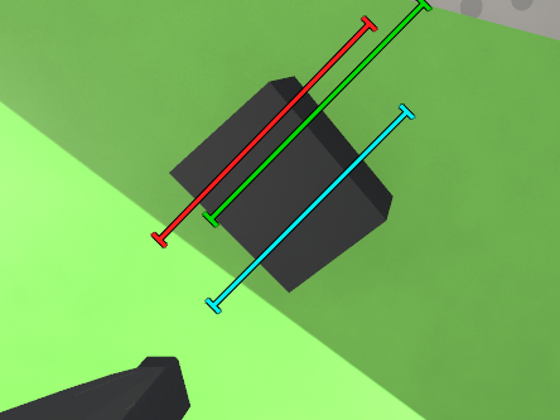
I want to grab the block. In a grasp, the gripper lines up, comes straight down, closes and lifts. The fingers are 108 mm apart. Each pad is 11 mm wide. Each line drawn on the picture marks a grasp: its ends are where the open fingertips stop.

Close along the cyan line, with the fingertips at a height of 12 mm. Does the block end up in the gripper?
Yes.
